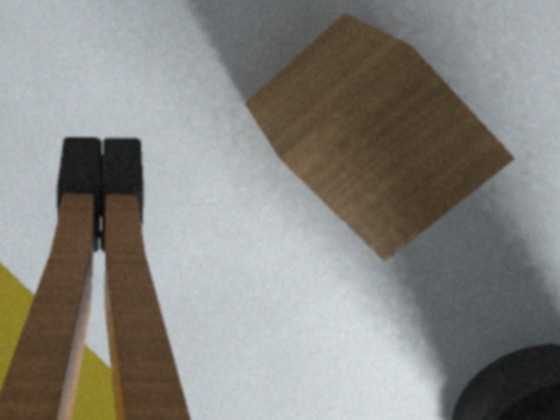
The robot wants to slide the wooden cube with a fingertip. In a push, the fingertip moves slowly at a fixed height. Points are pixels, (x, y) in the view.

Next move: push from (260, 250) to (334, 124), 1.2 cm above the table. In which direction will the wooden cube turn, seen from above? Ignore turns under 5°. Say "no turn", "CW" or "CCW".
no turn
